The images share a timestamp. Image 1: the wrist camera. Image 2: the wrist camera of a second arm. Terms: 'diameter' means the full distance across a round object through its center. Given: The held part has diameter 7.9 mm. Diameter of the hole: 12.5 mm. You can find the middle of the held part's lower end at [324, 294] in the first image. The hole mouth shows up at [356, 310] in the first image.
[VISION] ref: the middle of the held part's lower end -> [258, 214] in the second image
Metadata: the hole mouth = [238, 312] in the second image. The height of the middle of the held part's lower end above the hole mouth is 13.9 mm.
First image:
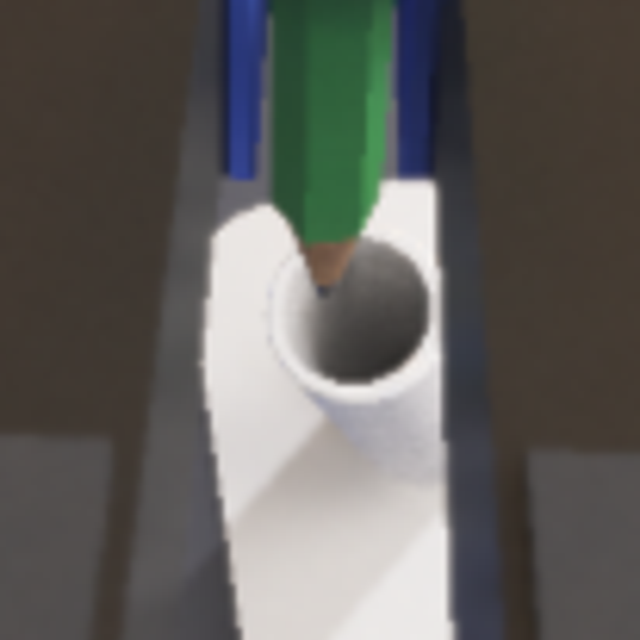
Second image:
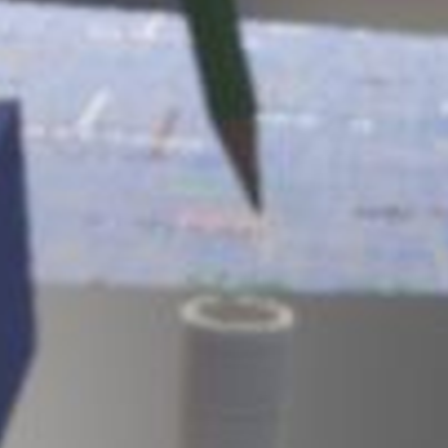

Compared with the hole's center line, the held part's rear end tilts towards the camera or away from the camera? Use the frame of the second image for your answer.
Away
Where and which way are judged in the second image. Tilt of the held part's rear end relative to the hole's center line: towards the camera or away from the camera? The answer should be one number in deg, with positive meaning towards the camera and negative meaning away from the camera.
-10
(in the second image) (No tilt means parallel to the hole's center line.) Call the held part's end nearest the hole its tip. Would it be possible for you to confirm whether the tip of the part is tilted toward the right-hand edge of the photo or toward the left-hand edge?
It is tilted toward the right-hand edge.
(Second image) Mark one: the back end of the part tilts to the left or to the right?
left
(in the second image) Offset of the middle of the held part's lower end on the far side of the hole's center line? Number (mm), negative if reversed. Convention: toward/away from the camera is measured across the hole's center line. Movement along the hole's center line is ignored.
-0.4
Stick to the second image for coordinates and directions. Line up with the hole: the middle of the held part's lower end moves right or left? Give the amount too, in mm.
1.8 mm left
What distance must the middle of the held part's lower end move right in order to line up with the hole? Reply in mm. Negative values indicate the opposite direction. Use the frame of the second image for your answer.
-1.8
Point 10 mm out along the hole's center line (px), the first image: [336, 283]
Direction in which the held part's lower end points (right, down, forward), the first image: [0.00, 0.63, 0.78]
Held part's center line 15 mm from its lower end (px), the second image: [231, 105]
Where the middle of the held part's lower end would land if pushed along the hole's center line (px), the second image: [251, 314]
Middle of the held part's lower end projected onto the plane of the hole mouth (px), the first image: [352, 332]
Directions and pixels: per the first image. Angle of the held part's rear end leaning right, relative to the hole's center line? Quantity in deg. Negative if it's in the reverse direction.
10
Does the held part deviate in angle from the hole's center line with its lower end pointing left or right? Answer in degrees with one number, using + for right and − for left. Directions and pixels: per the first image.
-10
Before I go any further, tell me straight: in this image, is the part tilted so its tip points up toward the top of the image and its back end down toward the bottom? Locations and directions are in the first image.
No
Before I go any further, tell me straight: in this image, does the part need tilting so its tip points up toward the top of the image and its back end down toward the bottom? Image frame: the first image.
Yes
